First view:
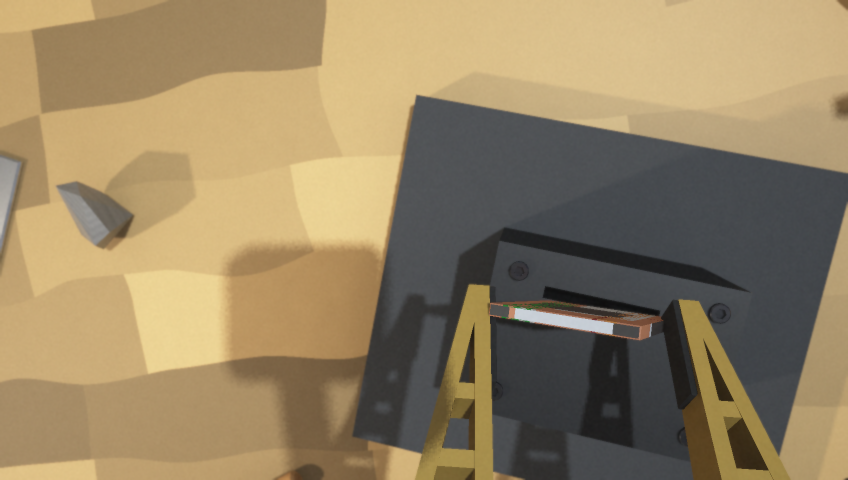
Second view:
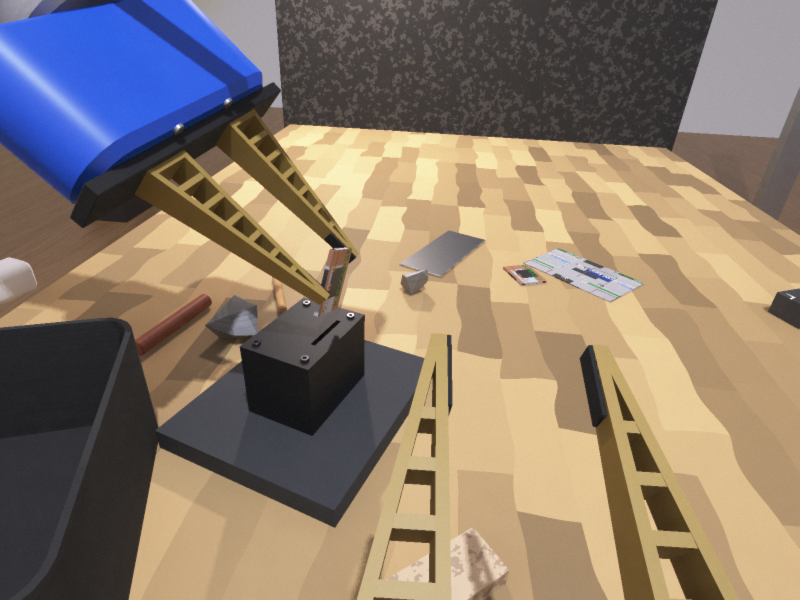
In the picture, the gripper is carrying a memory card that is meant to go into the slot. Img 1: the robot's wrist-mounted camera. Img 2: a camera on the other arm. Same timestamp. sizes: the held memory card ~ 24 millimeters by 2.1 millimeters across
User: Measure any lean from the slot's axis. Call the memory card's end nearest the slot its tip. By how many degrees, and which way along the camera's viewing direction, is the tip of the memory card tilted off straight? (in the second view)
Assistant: 16° toward the camera

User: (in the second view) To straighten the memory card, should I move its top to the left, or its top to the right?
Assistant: Top to the left

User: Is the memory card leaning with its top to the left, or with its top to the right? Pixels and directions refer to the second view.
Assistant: Top to the right

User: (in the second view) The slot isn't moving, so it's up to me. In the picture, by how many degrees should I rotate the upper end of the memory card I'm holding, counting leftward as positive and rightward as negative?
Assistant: 15°
